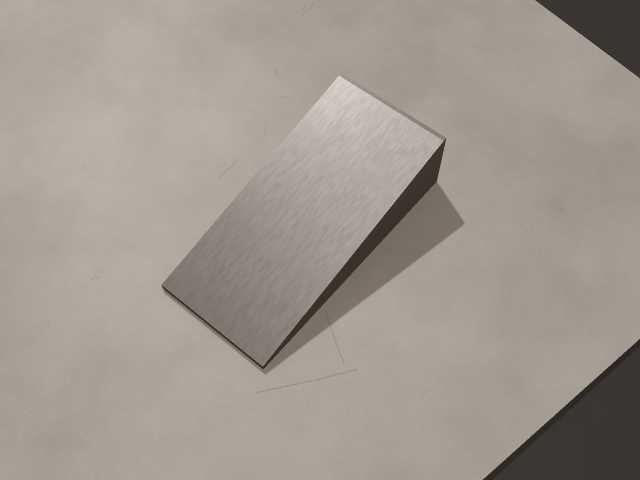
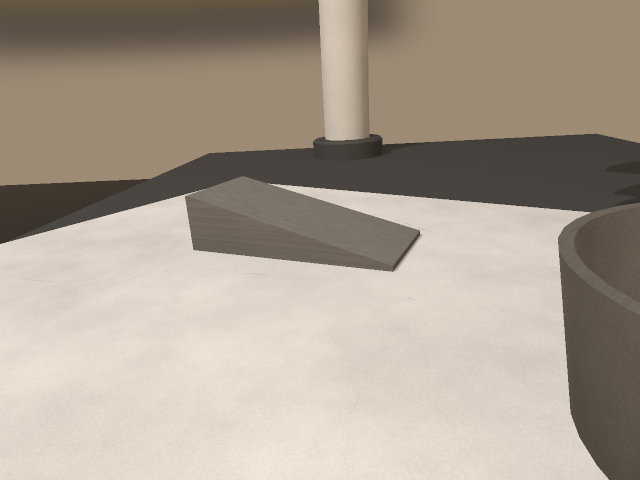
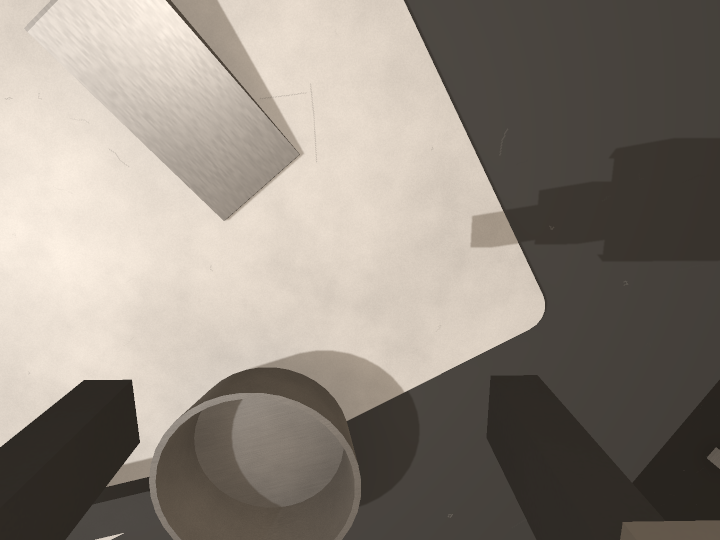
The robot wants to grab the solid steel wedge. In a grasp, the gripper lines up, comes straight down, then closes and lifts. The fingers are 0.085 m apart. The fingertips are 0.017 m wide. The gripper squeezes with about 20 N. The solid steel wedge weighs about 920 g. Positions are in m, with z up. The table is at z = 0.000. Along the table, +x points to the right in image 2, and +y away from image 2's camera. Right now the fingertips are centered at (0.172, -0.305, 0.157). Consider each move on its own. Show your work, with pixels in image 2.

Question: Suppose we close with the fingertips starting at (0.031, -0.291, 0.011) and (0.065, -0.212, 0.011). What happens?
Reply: Open fingertips: (242, 247) and (311, 205)
Their height above the table: 0.011 m
Way in: clear.
The fingers overlap it by 0.013 m from their tips.
Width at the pads: 0.056 m
Once gripped, the pads press on it head-on.
Weight: about 920 g
Center of mass: (280, 222), 0.001 m horizontally from the middle of where it's gripped
The pads can hold that.
Answer: It's held firmly, and lifts cleanly.

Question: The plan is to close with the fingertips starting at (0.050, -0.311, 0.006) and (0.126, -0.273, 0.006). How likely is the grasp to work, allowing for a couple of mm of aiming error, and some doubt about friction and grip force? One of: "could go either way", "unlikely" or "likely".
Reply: Open fingertips: (277, 268) and (425, 234)
Their height above the table: 0.006 m
Way in: clear.
The fingers overlap it by 0.007 m from their tips.
They meet a corner or a slope.
That's too steep for friction to hold.
Answer: unlikely

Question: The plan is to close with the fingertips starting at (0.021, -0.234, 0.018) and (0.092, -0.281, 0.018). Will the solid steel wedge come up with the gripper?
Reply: Open fingertips: (240, 206) and (362, 220)
Their height above the table: 0.018 m
Way in: a finger hits the solid steel wedge at (221, 184).
Answer: No
